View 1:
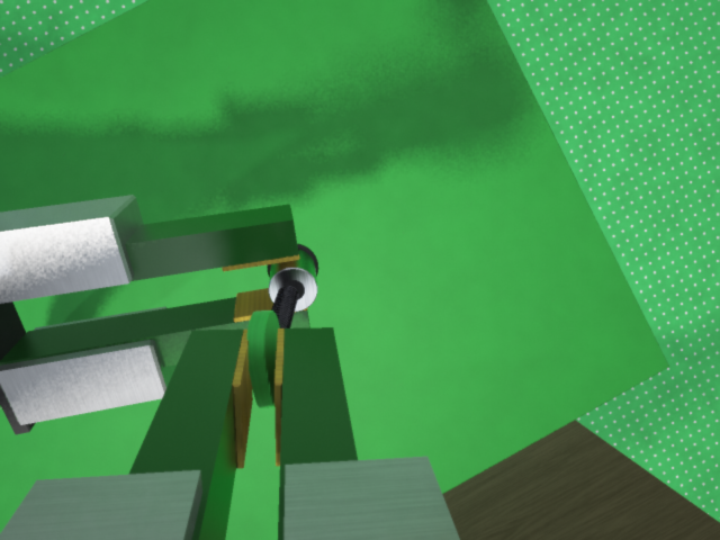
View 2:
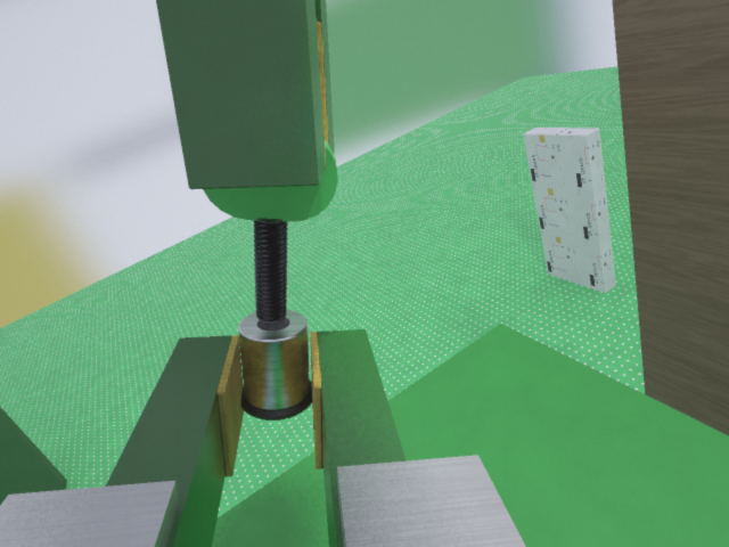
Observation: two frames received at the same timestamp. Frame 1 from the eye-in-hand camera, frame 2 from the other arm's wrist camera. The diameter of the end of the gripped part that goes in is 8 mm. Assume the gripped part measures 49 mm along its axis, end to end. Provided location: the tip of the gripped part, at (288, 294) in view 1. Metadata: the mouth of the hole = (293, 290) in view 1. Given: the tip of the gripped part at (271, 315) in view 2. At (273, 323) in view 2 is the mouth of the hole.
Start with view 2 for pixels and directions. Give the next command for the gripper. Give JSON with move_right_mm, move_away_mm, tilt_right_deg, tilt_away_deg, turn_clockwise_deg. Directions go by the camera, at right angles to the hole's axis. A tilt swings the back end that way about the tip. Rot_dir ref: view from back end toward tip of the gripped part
{"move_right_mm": 0.4, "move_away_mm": 1.7, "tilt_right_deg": -2, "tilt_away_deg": 9, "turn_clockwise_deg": 0}
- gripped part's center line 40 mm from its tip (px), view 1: (266, 363)
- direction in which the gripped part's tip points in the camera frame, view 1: [0.02, -0.45, 0.89]
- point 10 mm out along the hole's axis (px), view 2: (271, 288)
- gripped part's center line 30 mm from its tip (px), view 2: (270, 208)
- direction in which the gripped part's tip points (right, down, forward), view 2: [-0.09, 0.85, 0.51]
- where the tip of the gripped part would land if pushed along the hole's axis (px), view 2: (271, 326)
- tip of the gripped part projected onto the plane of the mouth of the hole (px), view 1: (288, 290)
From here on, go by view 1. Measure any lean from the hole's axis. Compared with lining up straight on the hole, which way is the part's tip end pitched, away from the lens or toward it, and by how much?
Toward the lens, 4°
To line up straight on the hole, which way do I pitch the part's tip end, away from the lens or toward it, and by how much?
Away from the lens, 4°
